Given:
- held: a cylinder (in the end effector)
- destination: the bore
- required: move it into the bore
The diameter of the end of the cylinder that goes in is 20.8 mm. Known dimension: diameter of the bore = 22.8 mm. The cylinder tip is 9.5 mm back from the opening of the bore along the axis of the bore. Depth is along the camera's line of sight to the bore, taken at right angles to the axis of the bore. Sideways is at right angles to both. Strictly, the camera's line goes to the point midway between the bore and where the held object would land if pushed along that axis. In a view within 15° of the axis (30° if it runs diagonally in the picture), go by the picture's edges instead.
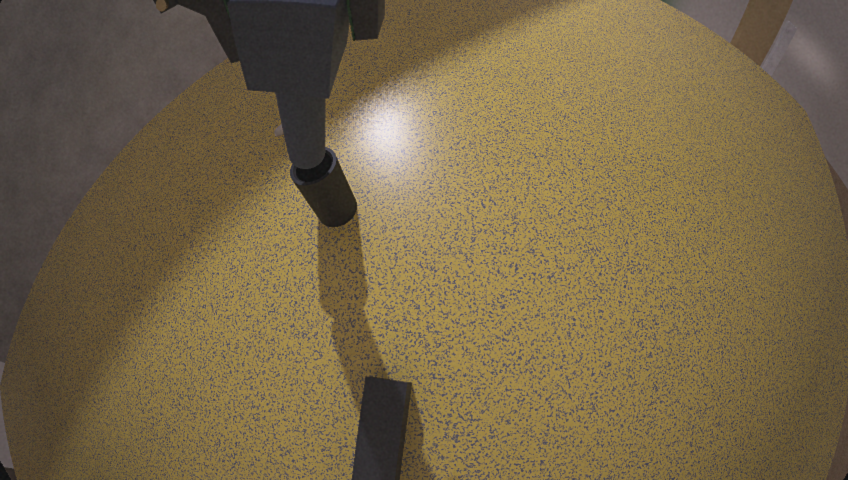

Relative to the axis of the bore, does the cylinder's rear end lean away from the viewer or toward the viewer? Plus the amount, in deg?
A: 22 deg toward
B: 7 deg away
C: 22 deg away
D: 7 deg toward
A

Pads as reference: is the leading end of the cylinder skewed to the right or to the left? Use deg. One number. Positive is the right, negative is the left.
-17

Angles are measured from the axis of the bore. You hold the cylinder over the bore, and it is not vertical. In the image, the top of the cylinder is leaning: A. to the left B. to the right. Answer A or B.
B

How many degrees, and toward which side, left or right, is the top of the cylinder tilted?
10 degrees, right

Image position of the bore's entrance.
(312, 164)

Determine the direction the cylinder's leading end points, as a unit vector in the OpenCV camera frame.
[-0.29, 0.26, 0.92]

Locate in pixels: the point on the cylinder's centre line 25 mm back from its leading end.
(304, 128)

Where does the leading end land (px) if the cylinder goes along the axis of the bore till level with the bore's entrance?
(312, 164)

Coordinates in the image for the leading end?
(307, 153)

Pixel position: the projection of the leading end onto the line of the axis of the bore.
(306, 154)

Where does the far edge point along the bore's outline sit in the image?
(306, 154)

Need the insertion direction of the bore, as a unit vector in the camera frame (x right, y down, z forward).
[0.06, 0.47, 0.88]

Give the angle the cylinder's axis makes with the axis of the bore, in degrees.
24 deg
